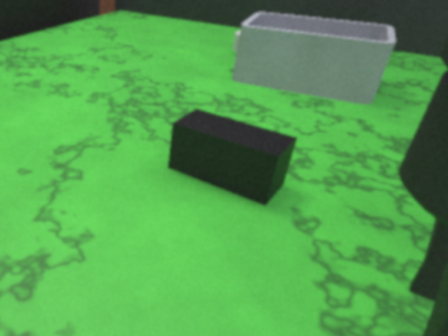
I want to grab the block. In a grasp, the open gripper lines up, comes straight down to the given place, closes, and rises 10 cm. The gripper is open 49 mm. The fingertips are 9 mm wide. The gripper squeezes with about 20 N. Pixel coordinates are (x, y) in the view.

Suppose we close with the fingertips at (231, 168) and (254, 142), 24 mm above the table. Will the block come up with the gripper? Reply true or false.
true
